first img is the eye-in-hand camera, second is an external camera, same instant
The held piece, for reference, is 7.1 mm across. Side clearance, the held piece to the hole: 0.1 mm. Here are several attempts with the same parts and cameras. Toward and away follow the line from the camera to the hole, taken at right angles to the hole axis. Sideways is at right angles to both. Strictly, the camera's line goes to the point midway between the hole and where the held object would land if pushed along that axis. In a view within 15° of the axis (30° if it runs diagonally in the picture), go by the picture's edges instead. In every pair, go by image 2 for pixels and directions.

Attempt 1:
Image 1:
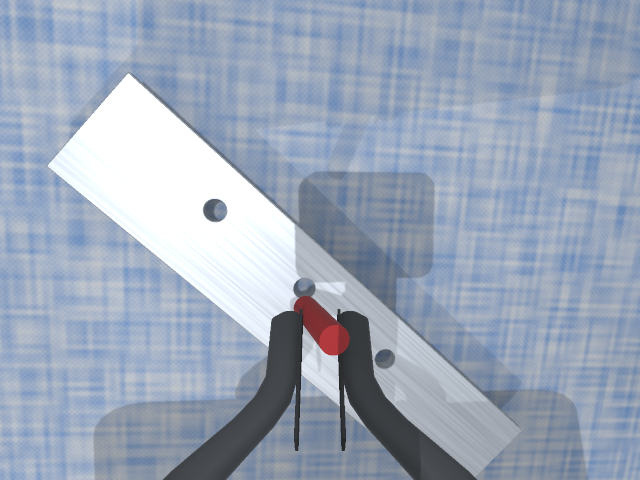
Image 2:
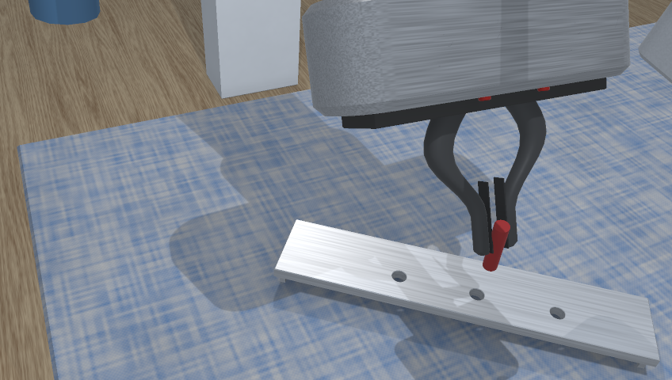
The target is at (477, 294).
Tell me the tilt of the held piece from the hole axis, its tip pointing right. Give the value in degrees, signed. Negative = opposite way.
+1
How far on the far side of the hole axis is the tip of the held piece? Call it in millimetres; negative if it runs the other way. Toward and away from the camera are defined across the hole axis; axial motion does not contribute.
+0.7
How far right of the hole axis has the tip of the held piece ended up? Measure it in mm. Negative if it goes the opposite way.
+1.2
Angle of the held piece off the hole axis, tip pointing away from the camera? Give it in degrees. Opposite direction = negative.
+9
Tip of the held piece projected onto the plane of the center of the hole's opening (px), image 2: (479, 294)
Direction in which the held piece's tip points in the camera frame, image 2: [0.02, 0.66, 0.75]

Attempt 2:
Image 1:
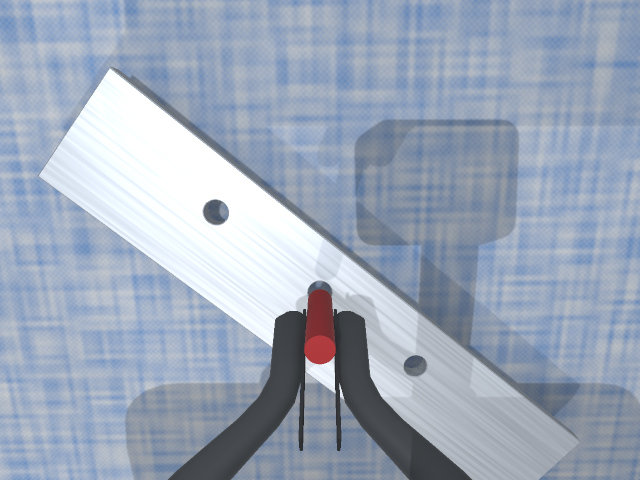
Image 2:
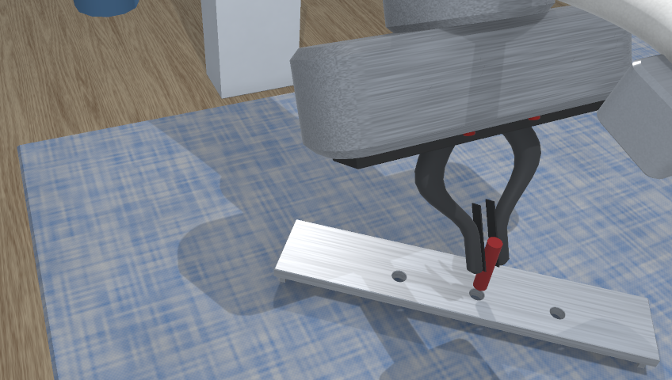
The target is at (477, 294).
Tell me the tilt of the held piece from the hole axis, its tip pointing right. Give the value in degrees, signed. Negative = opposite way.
0
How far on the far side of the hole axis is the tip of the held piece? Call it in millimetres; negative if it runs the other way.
0.0
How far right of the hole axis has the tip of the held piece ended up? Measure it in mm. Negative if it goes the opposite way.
0.0
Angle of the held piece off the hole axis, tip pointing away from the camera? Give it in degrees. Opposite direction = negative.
0
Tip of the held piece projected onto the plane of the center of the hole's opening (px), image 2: (477, 294)
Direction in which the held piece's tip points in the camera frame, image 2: [-0.07, 0.76, 0.65]

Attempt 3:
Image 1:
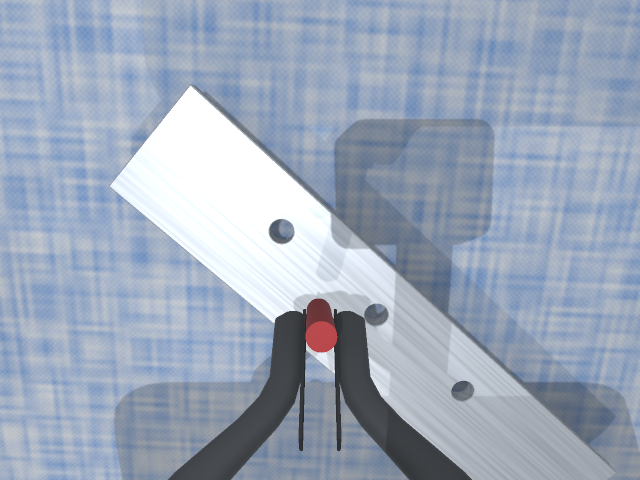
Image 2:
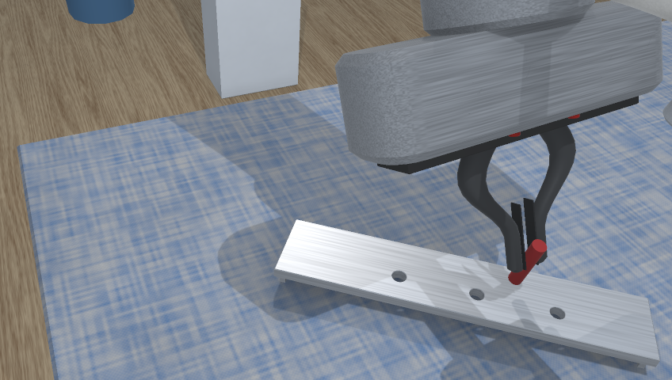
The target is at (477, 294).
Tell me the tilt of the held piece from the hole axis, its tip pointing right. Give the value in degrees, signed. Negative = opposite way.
-8
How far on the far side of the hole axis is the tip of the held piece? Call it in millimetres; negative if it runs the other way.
+11.9
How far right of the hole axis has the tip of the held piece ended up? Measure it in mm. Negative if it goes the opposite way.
+14.4
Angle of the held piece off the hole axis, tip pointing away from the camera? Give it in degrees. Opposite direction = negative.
+8
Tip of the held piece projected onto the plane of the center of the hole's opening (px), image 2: (510, 289)
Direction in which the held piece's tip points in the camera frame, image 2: [-0.14, 0.62, 0.77]
